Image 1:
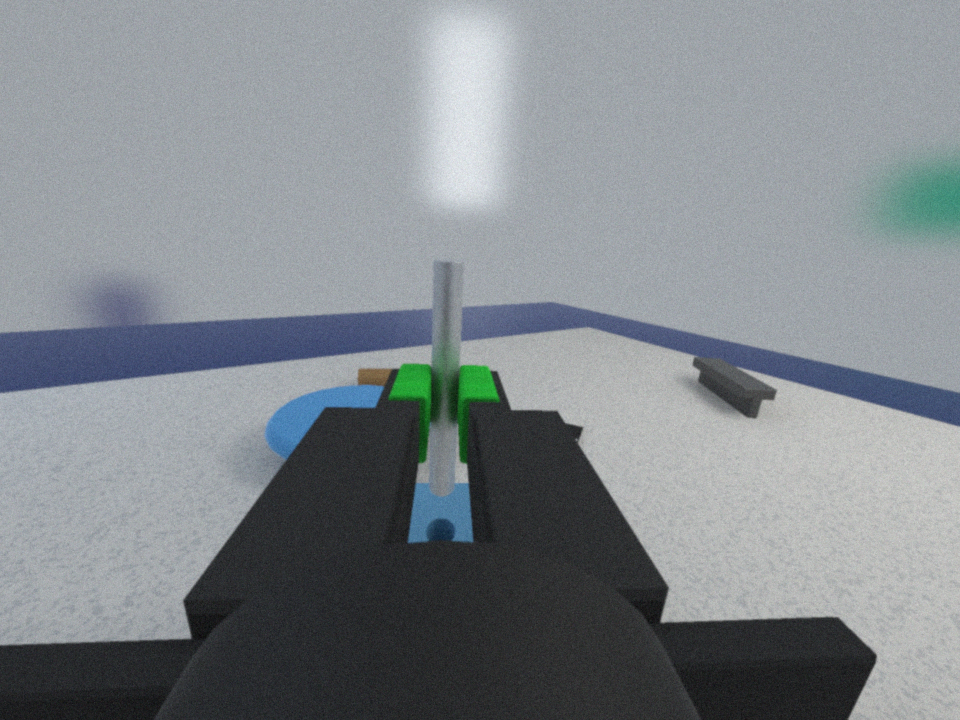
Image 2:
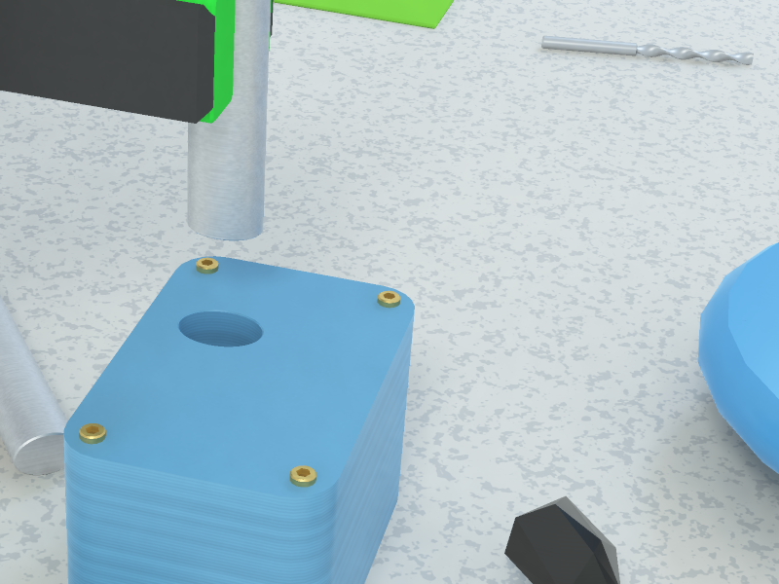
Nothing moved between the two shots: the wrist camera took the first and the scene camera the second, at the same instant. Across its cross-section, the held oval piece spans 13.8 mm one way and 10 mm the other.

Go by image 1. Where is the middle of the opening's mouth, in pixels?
(440, 531)
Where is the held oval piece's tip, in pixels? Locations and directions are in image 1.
(441, 486)
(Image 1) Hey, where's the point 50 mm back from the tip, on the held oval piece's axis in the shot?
(445, 365)
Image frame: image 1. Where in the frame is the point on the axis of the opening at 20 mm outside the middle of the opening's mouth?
(441, 489)
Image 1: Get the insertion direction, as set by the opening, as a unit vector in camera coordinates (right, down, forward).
[-0.05, 0.95, 0.30]
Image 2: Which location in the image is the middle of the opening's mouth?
(220, 327)
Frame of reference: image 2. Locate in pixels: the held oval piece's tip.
(225, 227)
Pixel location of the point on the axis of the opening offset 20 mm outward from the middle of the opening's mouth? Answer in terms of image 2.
(222, 232)
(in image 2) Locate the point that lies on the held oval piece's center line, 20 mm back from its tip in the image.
(227, 125)
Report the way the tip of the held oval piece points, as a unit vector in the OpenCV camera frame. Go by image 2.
[-0.06, 0.86, 0.51]
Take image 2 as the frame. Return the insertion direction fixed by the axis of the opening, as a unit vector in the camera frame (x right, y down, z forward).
[-0.07, 0.86, 0.51]
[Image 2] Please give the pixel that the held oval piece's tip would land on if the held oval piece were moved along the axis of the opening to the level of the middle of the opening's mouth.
(222, 328)
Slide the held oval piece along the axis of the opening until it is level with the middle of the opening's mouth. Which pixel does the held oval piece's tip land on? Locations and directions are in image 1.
(440, 530)
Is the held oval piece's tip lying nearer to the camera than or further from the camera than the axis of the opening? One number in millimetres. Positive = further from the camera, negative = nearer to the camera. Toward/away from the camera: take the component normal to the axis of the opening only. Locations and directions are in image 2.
-0.1
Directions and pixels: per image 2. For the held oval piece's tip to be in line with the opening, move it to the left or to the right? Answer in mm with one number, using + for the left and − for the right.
+0.4
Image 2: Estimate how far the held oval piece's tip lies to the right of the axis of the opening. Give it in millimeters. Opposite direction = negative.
+0.4
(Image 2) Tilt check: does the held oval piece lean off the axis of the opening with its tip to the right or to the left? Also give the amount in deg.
0°
